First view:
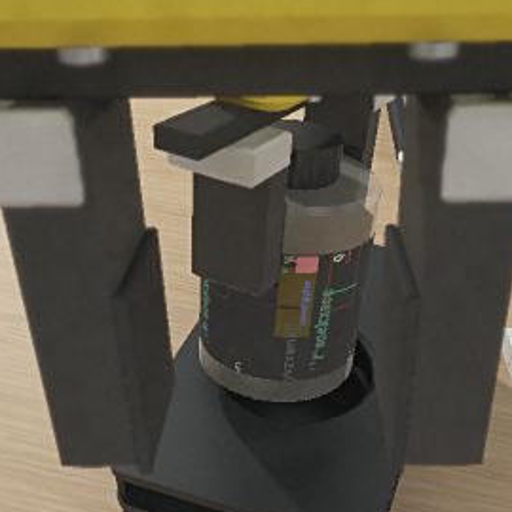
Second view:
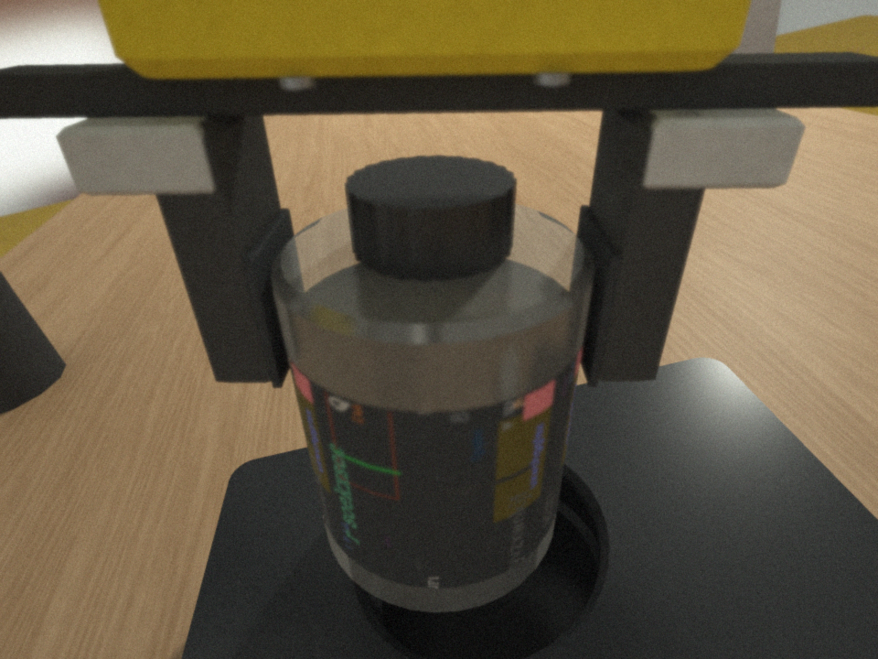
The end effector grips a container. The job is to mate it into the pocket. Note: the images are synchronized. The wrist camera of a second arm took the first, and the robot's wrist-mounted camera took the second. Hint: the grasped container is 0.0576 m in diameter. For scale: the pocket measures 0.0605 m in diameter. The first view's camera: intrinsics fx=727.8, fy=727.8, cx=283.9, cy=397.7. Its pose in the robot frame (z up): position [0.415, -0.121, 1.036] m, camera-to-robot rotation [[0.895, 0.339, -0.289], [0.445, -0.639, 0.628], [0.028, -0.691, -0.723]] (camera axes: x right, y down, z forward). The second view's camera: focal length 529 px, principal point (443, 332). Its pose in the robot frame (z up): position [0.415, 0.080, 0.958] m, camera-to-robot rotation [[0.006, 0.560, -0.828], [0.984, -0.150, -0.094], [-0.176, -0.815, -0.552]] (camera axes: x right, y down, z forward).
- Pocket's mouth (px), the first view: (296, 362)
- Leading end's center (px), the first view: (275, 358)
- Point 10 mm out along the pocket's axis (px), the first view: (297, 342)
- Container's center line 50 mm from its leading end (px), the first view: (287, 236)
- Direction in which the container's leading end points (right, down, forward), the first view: [-0.09, 0.79, 0.61]
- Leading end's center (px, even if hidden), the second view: (440, 505)
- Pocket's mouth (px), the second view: (476, 534)
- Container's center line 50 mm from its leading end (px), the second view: (435, 345)
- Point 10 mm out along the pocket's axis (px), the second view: (470, 509)
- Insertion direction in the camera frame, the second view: [0.18, 0.81, 0.55]
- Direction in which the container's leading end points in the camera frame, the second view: [0.02, 0.83, 0.55]
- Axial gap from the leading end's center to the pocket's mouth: 6 mm
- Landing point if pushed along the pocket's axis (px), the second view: (444, 520)
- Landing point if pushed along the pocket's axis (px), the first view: (274, 370)

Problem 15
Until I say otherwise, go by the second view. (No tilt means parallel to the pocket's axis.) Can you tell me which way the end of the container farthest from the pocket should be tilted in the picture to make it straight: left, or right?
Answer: Left

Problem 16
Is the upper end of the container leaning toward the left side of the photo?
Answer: No

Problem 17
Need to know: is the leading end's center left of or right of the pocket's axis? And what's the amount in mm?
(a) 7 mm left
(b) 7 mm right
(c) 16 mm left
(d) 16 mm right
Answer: a

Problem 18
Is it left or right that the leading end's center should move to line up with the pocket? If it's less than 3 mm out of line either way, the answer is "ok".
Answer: Right

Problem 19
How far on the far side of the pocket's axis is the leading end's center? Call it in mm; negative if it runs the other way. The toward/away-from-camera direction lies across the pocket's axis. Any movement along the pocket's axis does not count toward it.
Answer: 7

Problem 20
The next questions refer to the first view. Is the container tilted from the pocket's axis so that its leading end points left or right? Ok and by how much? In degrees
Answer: Left, 3 degrees

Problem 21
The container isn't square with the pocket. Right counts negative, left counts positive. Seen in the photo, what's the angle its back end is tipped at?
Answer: -3°
